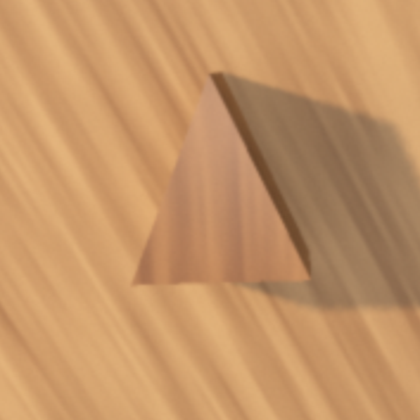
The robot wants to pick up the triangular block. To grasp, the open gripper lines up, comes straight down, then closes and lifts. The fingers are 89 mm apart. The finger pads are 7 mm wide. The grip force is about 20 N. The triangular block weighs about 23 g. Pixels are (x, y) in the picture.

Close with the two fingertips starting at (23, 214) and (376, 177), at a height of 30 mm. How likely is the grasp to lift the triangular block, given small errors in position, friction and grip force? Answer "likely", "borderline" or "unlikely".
borderline
